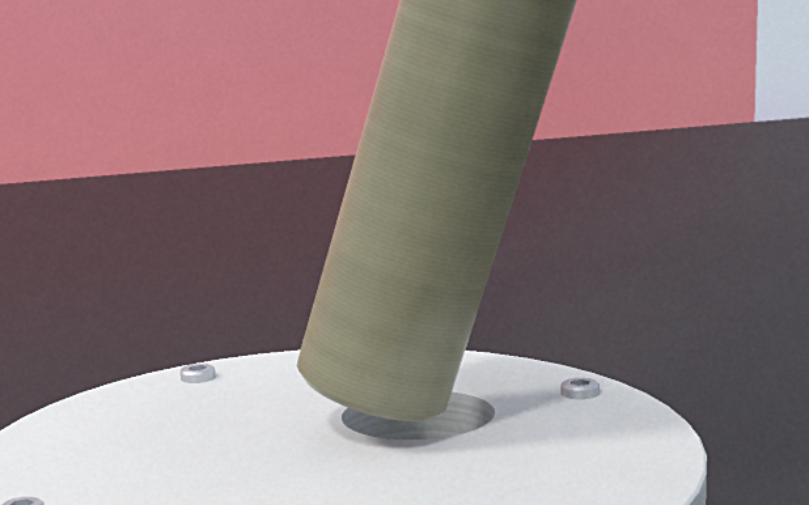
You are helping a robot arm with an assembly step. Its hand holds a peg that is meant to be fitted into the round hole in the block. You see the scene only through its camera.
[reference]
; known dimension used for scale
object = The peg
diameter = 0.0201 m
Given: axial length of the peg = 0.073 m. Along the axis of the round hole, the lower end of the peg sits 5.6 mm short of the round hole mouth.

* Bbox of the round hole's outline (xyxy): [341, 390, 494, 439]
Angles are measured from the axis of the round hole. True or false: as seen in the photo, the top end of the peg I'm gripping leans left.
False
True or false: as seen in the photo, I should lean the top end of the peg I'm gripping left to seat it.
True
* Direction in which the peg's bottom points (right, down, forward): [-0.27, 0.92, 0.30]
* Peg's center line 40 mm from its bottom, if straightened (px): (354, 76)
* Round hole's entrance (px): (417, 413)
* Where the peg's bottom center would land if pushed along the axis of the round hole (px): (371, 433)
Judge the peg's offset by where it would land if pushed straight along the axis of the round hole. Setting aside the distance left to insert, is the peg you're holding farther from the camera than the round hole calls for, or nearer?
Nearer
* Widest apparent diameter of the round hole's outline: 153 px
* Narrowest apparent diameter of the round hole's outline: 49 px
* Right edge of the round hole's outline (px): (494, 410)
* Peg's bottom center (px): (369, 392)
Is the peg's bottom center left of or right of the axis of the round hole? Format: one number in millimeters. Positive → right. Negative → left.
-6.2
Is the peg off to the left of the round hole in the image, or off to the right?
It's off to the left.
